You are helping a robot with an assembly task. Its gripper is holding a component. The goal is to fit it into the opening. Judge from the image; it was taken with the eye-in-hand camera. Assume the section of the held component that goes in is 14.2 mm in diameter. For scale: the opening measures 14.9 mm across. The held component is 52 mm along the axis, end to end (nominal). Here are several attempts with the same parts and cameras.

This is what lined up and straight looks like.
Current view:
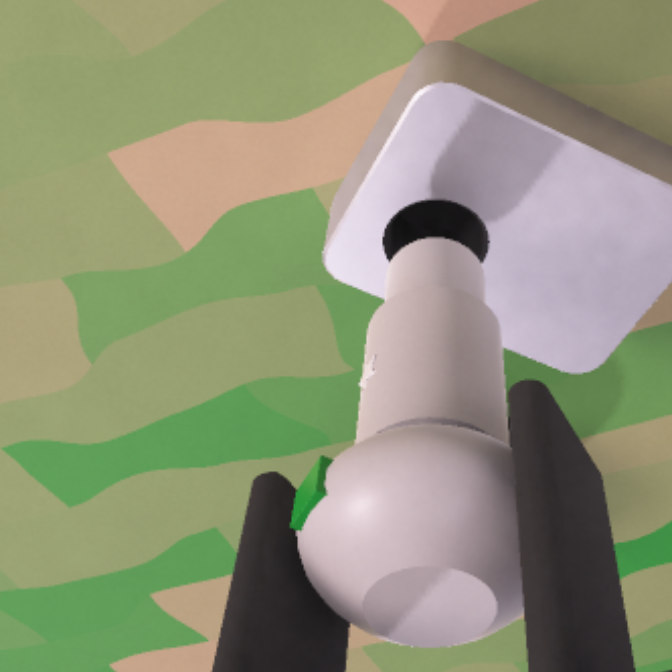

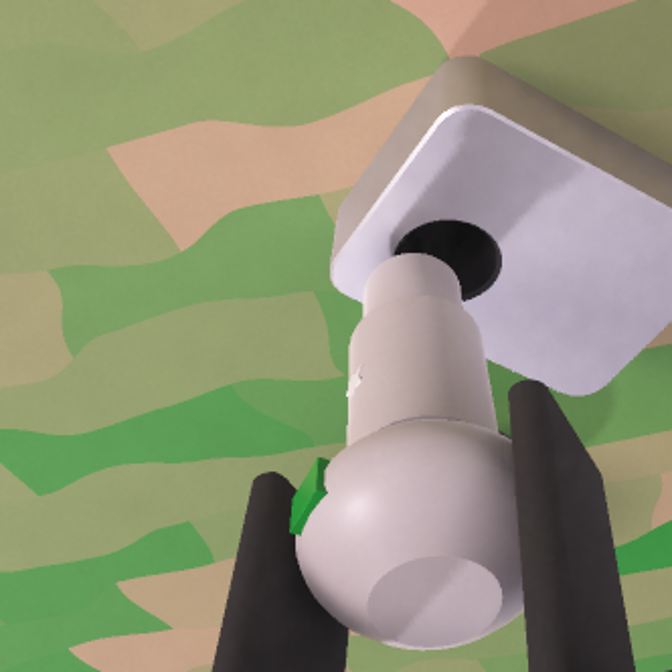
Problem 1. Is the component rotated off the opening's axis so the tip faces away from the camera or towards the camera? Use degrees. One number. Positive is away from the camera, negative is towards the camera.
6
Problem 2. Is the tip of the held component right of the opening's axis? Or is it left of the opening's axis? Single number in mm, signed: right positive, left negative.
-5.2
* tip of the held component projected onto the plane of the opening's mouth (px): [412, 275]

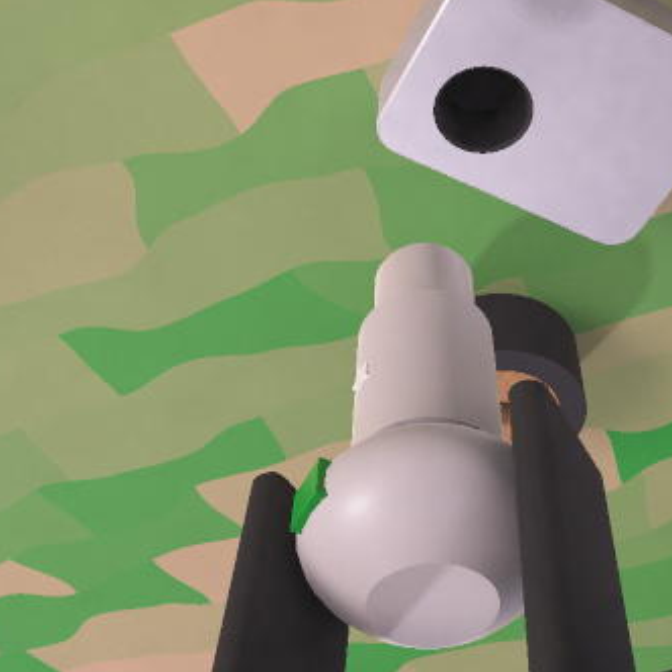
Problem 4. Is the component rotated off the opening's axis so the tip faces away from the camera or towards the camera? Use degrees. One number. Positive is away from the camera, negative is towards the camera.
2
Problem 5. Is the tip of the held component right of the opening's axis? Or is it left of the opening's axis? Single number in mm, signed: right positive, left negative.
-9.7
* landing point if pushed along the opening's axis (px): [426, 180]

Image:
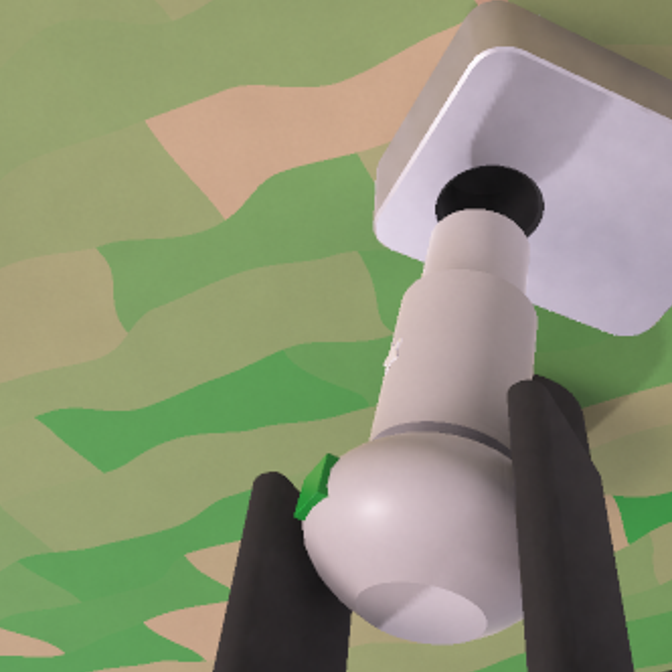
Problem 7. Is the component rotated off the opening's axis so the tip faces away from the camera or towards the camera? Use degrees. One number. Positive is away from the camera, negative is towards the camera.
-5
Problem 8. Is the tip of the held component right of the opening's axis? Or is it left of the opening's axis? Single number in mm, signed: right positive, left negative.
-1.8
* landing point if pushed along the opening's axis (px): [477, 207]

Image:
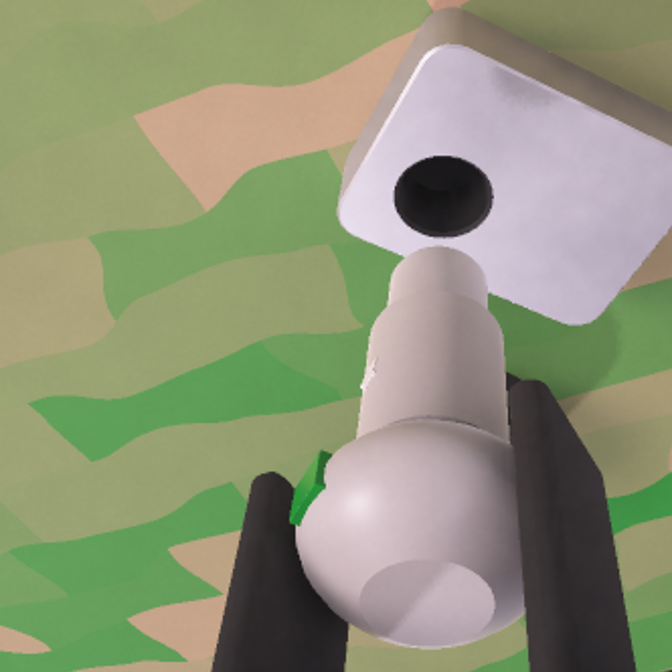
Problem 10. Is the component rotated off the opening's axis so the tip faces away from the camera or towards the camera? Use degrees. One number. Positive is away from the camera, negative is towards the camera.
3
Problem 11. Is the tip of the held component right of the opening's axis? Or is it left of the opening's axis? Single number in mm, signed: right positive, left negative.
-0.6
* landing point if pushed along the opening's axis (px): [439, 209]

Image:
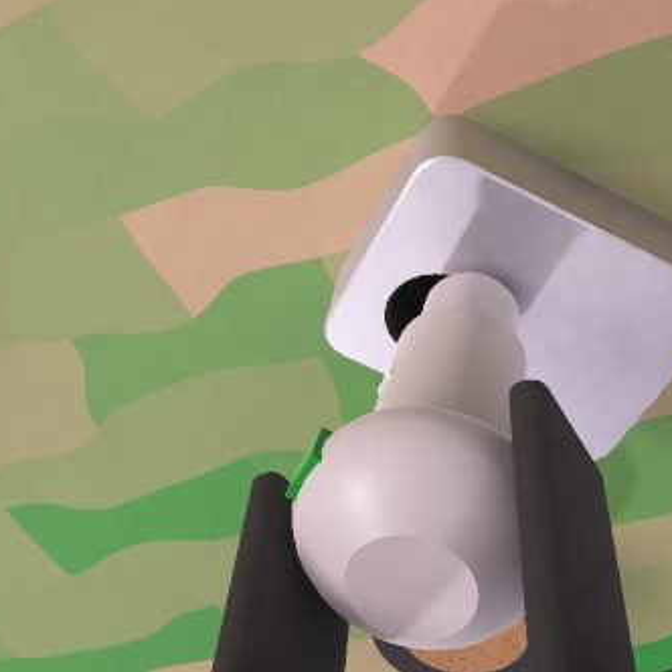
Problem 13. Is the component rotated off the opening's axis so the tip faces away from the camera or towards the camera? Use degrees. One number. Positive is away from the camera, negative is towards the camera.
5
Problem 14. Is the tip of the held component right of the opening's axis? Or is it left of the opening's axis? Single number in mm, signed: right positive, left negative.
5.0
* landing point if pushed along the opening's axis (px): [472, 308]

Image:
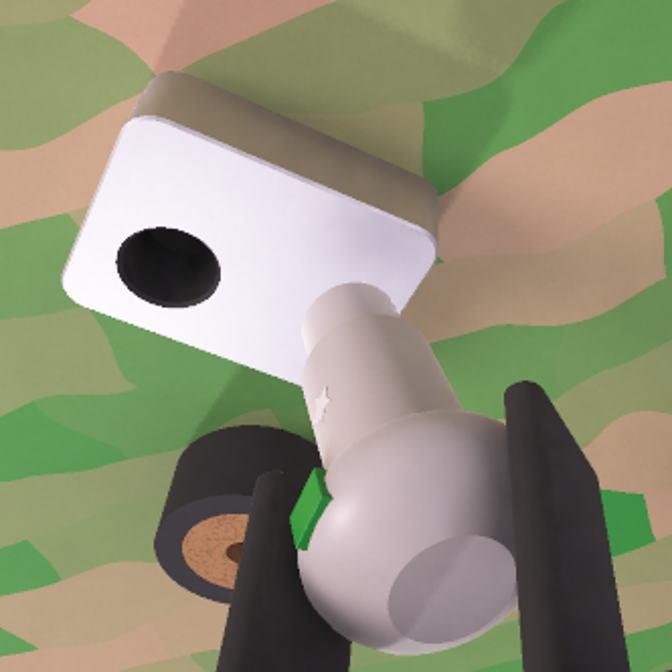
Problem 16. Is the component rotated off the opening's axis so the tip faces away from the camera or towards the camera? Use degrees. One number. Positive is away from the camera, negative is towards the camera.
15
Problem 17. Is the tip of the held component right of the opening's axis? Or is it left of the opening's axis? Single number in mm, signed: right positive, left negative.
28.2
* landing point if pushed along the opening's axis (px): [355, 276]

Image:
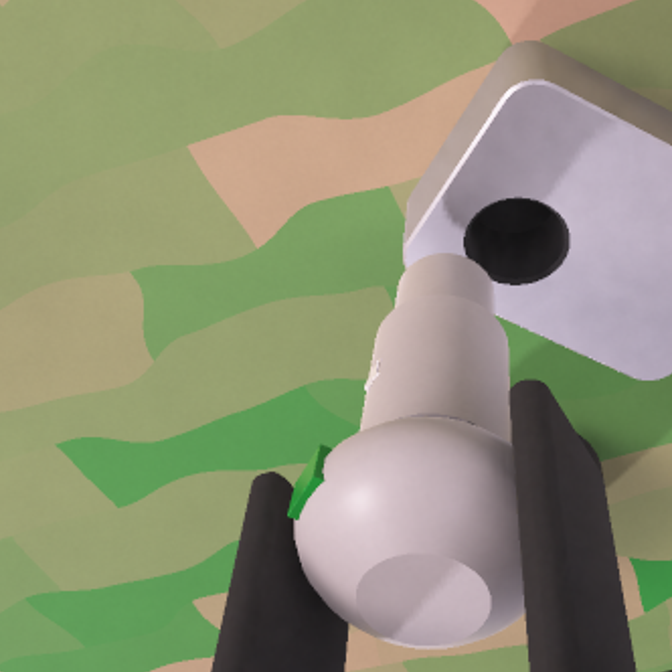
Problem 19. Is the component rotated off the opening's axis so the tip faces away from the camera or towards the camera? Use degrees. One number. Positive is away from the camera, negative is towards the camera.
3
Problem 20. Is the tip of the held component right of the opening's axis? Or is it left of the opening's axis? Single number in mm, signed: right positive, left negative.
-10.8
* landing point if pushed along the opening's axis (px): [446, 258]
